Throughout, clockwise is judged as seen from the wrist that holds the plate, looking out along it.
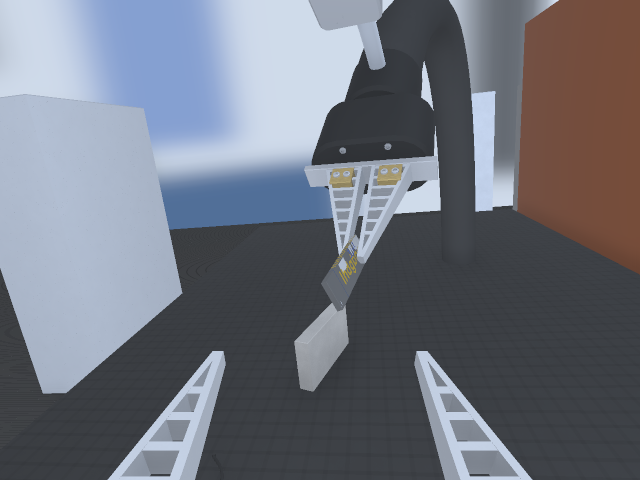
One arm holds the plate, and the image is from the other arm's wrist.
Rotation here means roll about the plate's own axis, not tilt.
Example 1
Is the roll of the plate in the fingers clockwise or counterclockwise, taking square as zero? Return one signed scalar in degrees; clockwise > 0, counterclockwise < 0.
23
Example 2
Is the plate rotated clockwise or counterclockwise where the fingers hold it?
clockwise
